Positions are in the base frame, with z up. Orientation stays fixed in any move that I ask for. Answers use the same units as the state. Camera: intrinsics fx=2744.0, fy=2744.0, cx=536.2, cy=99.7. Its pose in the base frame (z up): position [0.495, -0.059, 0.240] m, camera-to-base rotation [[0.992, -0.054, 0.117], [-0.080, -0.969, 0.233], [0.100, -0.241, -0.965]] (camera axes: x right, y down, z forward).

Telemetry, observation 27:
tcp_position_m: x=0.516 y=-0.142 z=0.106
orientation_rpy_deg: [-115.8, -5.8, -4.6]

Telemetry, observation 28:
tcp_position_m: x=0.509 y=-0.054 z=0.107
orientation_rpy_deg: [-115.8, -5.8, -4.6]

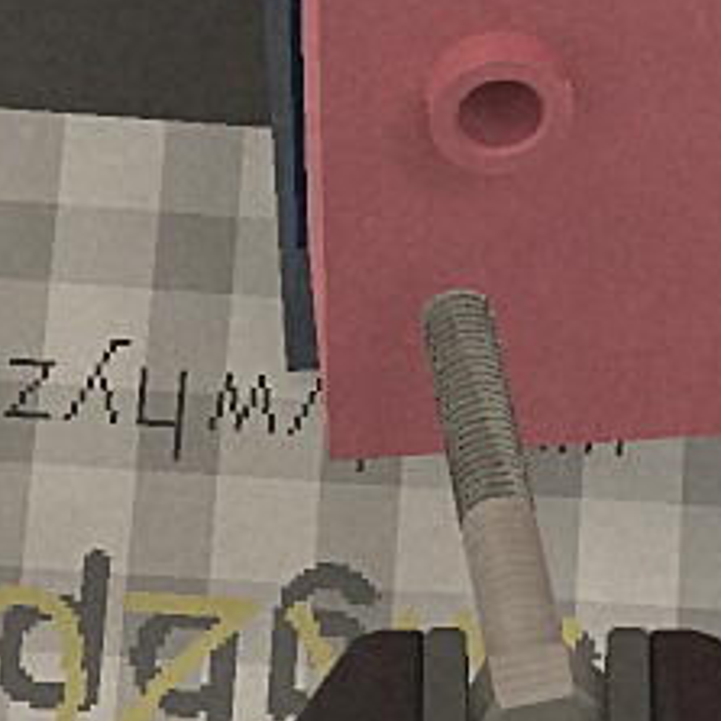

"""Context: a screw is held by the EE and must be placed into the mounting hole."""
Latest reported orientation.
[-115.8, -5.8, -4.6]

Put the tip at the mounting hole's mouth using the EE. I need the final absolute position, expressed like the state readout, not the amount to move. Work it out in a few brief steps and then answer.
Now at x=0.509 y=-0.054 z=0.107
Move by x=0.003 y=0.010 z=0.002
x: 0.509 + 0.003 = 0.512
y: -0.054 + 0.010 = -0.044
z: 0.107 + 0.002 = 0.109
Answer: x=0.512 y=-0.044 z=0.109

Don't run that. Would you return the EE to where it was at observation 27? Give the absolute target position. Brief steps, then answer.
Now at x=0.509 y=-0.054 z=0.107
Move by x=0.007 y=-0.088 z=-0.001
x: 0.509 + 0.007 = 0.516
y: -0.054 - 0.088 = -0.142
z: 0.107 - 0.001 = 0.106
Answer: x=0.516 y=-0.142 z=0.106

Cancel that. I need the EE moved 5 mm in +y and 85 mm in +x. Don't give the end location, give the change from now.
x=0.085 y=0.005 z=0.000
